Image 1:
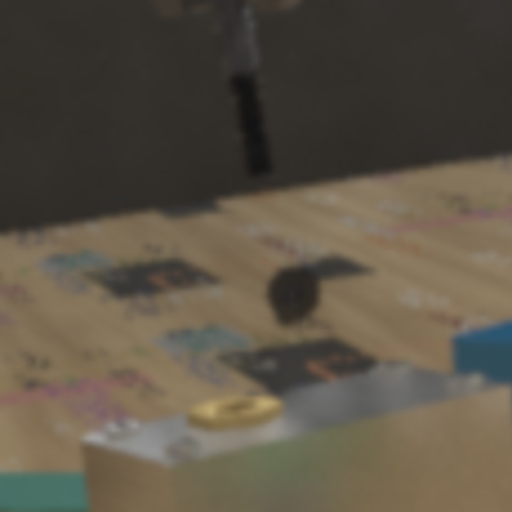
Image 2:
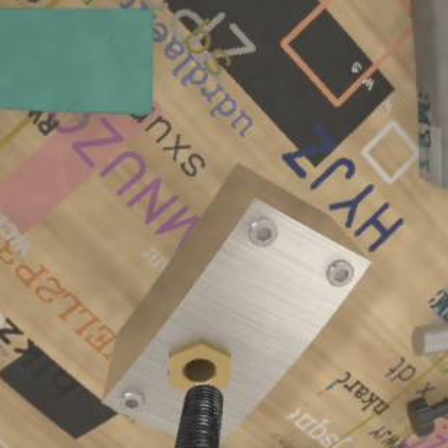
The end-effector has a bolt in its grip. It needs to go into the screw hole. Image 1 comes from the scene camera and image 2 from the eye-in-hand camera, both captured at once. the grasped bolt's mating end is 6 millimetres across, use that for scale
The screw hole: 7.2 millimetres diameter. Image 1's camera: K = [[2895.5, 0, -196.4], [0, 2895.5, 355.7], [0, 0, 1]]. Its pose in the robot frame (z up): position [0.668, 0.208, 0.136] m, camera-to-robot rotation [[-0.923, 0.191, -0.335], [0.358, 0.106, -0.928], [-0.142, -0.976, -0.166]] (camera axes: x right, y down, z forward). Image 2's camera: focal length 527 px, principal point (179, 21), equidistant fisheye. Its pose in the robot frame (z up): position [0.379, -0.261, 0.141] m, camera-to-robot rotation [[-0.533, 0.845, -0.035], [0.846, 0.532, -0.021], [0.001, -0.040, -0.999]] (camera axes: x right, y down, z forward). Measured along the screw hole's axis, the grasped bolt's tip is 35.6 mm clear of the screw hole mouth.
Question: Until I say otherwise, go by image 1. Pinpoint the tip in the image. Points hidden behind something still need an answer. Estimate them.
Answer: (261, 178)

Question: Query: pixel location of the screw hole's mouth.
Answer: (233, 406)

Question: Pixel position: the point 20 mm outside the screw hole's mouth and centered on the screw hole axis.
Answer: (219, 290)

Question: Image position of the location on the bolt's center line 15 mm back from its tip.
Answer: (245, 92)

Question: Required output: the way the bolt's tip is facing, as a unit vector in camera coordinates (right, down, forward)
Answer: [0.18, 0.98, 0.03]

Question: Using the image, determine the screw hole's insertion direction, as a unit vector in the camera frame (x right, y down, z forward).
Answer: [0.14, 0.98, 0.17]

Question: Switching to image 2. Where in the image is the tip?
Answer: (204, 398)

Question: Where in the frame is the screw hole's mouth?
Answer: (199, 371)

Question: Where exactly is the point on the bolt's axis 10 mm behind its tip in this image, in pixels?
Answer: (198, 434)

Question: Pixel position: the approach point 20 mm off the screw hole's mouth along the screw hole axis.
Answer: (203, 426)

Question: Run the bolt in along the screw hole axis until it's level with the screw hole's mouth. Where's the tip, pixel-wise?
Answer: (197, 298)

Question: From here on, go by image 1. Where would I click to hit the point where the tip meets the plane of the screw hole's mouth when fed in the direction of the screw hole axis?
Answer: (285, 379)

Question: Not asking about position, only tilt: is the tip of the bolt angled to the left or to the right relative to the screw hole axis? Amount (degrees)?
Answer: 3.5° right

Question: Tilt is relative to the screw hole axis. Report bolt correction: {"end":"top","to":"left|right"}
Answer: {"end":"top","to":"right"}

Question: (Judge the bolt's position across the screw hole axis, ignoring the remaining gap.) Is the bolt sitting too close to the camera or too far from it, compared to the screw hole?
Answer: Too far

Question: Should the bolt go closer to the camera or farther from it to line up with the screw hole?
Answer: Closer

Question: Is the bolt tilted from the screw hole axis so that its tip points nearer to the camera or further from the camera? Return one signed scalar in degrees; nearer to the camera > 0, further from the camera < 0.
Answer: +7.5

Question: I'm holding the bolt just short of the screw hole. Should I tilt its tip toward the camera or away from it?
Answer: Away from the camera.
